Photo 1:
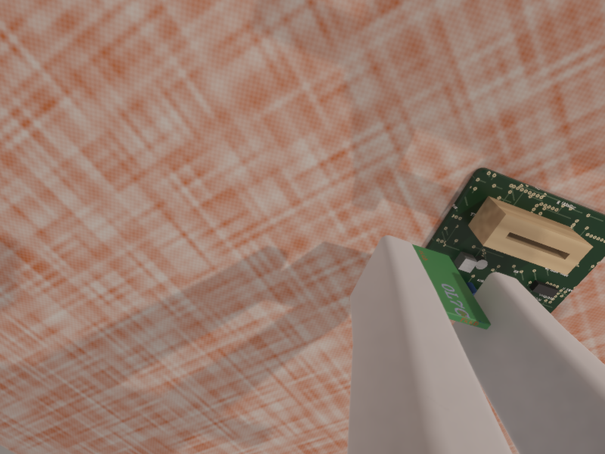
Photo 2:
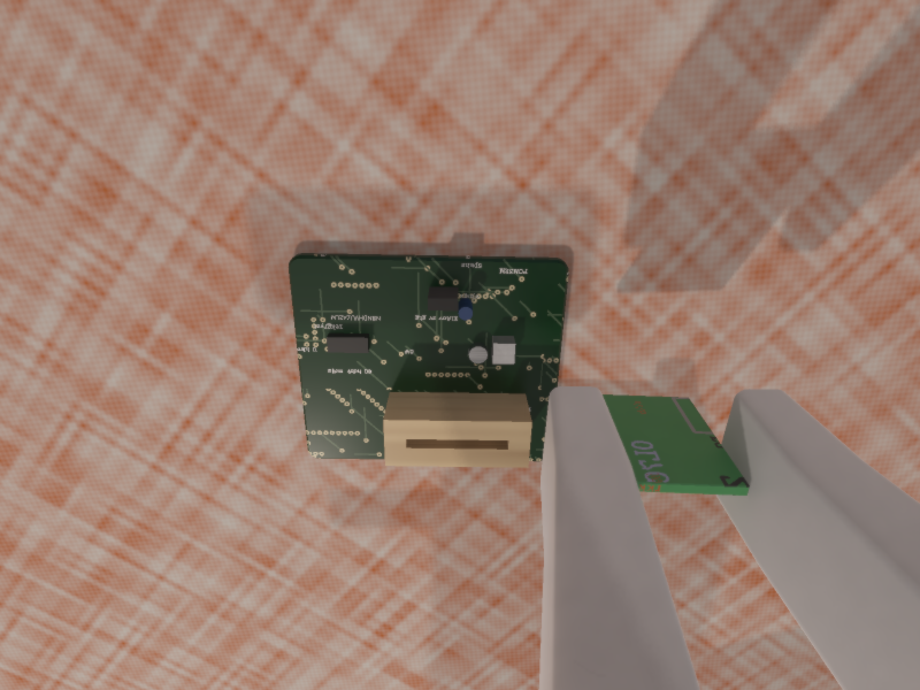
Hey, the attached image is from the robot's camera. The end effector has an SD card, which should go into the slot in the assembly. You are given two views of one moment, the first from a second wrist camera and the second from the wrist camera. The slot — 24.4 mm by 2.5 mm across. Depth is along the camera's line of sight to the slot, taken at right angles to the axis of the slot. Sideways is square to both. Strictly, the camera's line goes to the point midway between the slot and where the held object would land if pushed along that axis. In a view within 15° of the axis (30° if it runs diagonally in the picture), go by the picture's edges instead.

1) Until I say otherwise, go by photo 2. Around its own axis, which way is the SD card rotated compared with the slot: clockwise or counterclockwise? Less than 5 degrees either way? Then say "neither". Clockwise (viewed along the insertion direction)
neither
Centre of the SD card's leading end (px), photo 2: [633, 399]
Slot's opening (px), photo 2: [457, 444]
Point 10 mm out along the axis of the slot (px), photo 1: [554, 263]
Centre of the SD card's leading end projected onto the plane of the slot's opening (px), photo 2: [630, 393]
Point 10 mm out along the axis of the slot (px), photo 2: [457, 469]
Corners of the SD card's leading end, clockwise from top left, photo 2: [580, 393], [688, 396], [686, 405], [579, 401]
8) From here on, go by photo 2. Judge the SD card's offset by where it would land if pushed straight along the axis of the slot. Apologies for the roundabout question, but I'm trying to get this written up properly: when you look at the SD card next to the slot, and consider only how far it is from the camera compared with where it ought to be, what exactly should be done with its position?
Move it farther from the camera
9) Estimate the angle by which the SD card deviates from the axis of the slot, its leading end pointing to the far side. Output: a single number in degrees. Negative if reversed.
+1
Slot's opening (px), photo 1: [537, 246]
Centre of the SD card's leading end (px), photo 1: [415, 247]
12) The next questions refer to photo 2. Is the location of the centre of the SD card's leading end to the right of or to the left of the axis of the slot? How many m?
Right, 0.0419 m
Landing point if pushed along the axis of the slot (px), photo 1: [414, 244]
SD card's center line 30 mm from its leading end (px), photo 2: [675, 481]
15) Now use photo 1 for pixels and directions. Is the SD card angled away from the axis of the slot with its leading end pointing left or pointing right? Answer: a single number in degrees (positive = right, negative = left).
-1
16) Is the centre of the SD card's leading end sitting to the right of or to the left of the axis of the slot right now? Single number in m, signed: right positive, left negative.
-0.0319
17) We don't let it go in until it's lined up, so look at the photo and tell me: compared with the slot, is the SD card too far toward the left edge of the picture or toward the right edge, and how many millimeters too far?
Toward the left edge, 31.9 mm
